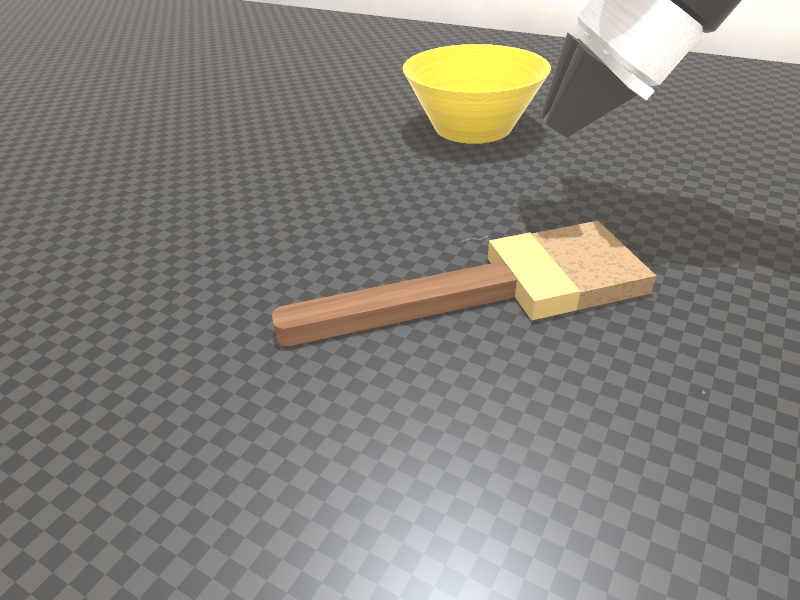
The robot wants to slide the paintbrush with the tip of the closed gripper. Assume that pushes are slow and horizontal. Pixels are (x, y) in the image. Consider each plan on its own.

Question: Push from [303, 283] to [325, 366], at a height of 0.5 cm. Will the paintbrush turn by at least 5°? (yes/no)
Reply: yes

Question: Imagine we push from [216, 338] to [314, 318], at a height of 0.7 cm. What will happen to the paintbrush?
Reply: It slides along with almost no turn.

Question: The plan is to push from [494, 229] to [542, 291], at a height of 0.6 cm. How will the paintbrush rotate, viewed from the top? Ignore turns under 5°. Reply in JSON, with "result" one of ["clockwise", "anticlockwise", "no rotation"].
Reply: {"result": "clockwise"}
